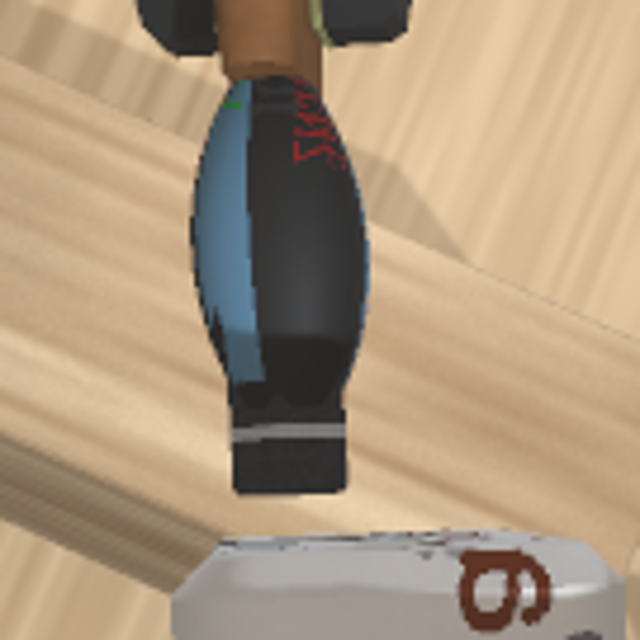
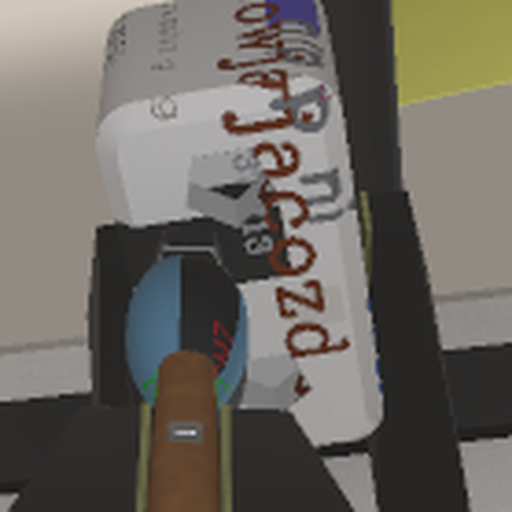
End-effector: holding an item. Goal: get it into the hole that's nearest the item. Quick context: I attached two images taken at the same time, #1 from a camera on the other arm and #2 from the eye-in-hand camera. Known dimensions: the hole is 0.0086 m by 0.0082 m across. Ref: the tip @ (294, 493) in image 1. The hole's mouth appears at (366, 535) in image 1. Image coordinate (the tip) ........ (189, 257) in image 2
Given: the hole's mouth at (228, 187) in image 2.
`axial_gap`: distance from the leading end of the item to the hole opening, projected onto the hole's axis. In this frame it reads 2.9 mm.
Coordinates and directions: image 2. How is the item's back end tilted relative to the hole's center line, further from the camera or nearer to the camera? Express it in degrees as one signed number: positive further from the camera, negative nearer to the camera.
-2.2

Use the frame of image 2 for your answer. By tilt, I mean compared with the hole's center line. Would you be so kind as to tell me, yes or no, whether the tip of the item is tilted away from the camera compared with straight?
Yes

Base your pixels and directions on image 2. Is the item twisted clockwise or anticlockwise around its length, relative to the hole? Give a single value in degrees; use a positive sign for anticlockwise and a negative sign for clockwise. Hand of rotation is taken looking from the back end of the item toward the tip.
-12.0

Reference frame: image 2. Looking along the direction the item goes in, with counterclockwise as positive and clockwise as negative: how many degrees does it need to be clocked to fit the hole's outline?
12.0°

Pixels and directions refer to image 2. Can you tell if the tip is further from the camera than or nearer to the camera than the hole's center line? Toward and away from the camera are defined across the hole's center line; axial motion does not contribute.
further

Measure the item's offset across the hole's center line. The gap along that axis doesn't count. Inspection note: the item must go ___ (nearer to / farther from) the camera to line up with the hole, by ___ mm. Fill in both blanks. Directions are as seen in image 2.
Nearer to, 6 mm
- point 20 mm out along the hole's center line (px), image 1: (353, 227)
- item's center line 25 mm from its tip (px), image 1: (274, 89)
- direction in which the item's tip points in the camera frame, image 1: [0.04, 0.99, 0.10]
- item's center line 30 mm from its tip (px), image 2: (184, 458)
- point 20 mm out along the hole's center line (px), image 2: (233, 312)
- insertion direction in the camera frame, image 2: [-0.02, -0.61, 0.79]
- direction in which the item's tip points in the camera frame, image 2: [-0.01, -0.58, 0.81]
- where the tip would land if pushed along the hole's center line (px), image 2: (189, 240)
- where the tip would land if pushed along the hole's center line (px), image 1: (296, 539)
